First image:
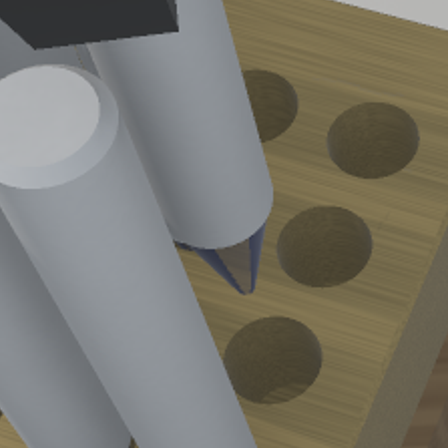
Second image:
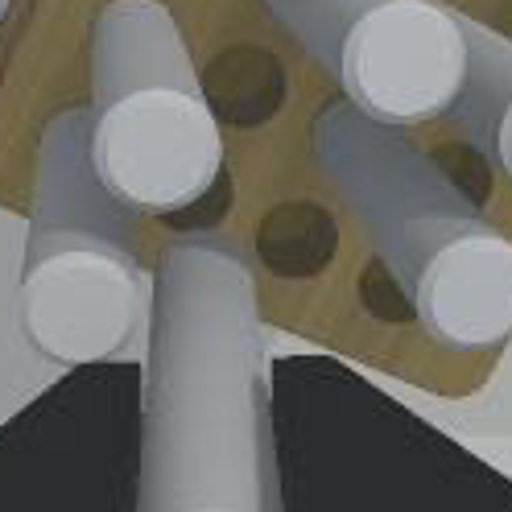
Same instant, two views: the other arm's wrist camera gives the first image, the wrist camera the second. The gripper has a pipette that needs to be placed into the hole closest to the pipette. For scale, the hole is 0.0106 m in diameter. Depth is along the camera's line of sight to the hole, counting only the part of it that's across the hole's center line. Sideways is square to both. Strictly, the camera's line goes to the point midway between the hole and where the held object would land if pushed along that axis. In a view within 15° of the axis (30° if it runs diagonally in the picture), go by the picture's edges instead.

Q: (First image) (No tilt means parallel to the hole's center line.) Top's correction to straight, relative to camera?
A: 4° away from the camera.
